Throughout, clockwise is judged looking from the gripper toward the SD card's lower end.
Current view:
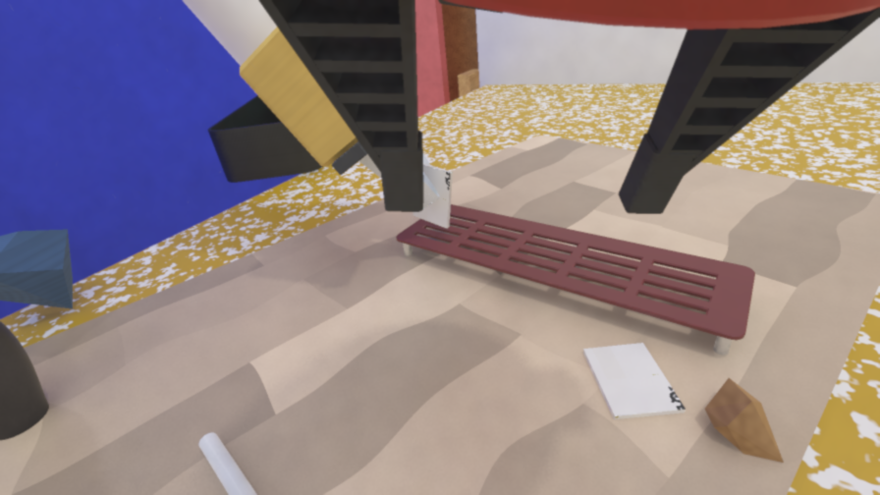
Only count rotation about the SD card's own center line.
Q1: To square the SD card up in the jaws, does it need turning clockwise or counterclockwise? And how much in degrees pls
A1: 30 deg counterclockwise
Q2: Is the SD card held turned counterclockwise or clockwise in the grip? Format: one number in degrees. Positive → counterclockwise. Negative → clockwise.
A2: -30
